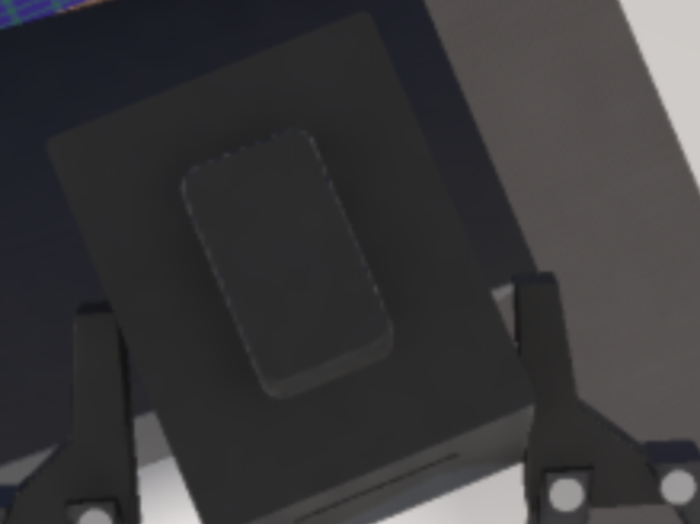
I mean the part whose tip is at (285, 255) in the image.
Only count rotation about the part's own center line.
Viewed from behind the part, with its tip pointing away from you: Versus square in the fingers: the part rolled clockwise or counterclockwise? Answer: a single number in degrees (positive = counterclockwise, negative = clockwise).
-19

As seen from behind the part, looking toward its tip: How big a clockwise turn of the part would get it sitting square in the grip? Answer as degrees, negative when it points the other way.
-19

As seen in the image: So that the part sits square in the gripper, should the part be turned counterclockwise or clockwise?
clockwise

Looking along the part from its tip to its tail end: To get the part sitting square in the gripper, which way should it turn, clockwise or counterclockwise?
clockwise
